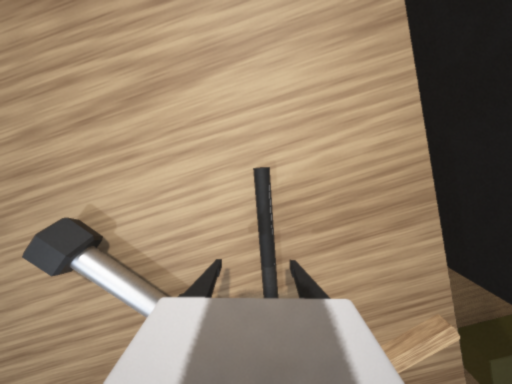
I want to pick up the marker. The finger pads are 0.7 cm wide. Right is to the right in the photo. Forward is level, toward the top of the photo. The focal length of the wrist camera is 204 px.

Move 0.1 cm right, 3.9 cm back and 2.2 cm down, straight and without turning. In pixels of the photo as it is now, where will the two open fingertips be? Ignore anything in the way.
(227, 287) and (285, 287)

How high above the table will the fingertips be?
2.1 cm

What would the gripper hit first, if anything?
Nothing
